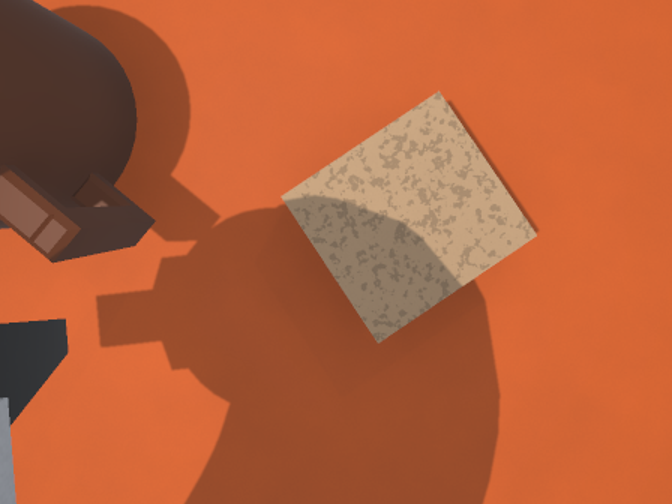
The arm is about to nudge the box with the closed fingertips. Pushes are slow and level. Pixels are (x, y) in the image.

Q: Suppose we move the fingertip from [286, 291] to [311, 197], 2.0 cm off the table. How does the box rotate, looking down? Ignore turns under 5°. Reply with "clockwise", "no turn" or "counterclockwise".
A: clockwise
